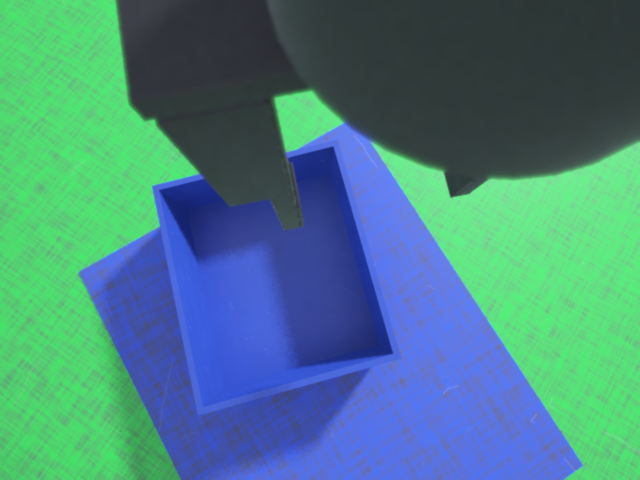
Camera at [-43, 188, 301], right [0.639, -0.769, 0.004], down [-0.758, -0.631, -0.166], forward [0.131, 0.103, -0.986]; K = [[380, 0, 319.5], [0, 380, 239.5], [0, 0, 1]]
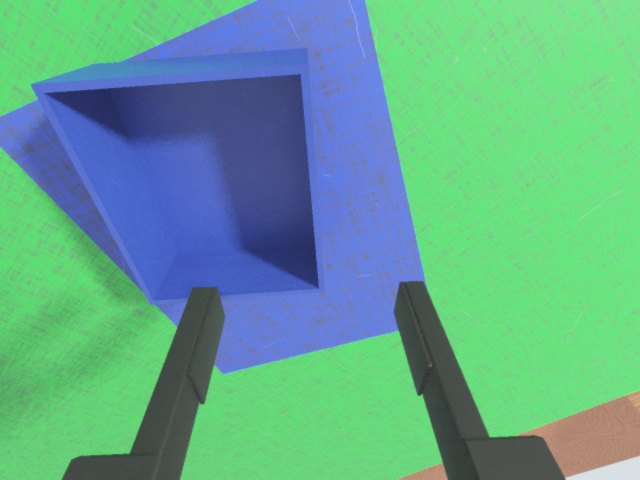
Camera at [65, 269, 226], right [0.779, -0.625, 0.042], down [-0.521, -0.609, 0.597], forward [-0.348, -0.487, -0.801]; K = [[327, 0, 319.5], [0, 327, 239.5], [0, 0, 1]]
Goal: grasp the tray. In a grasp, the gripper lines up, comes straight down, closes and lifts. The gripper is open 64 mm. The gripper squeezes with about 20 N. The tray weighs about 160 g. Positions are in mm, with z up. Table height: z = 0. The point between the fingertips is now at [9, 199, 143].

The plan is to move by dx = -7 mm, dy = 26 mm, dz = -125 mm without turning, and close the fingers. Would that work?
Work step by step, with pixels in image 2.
Open fingertips: [221, 139] and [321, 138]
Their height above the table: 17 mm
Way in: clear.
The fingers overlap it by 40 mm from their tips.
Width at the pads: 5 mm
Once gripped, the pads press on it head-on.
Weight: about 160 g
Center of mass: [223, 183], 67 mm horizontally from the middle of where it's gripped
The pads can hold that.
Answer: Yes.
